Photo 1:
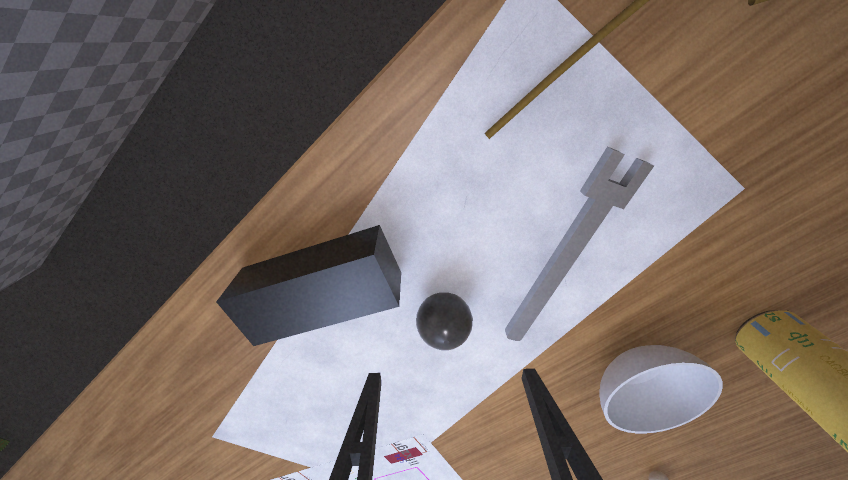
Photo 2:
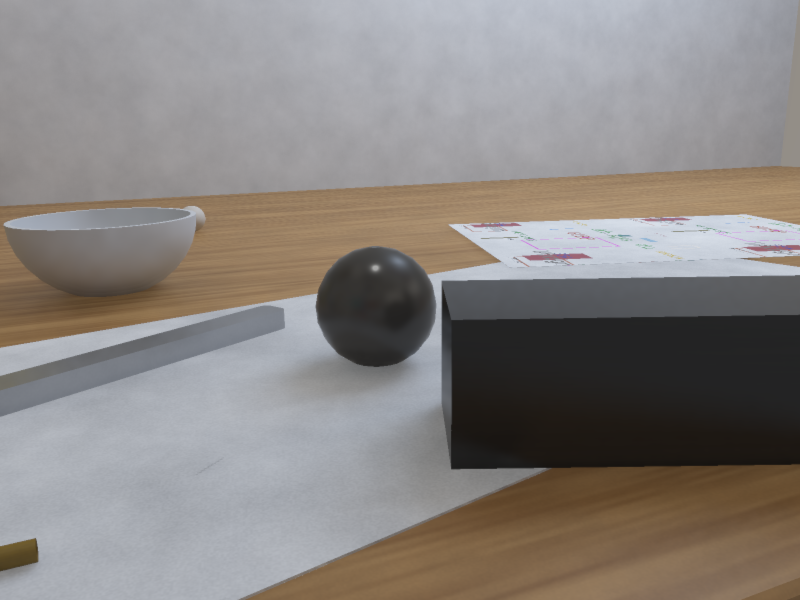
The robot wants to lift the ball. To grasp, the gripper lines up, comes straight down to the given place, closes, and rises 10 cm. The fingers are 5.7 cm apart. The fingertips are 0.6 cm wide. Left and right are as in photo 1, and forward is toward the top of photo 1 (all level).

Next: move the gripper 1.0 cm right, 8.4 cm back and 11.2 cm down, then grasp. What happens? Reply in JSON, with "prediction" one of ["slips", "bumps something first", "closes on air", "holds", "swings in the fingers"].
{"prediction": "holds"}

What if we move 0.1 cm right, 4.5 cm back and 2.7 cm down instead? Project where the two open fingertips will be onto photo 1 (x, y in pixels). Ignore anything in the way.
(392, 388) and (498, 385)

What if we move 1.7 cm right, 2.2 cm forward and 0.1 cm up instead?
(423, 339) and (577, 335)

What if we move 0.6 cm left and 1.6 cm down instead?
(369, 346) and (498, 343)

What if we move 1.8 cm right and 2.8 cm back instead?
(425, 418) and (552, 414)

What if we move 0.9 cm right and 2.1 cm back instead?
(405, 408) and (536, 405)

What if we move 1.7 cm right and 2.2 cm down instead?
(421, 336) and (545, 332)

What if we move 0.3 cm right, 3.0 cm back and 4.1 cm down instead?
(395, 348) and (498, 345)

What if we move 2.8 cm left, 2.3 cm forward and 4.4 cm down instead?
(327, 267) and (447, 264)
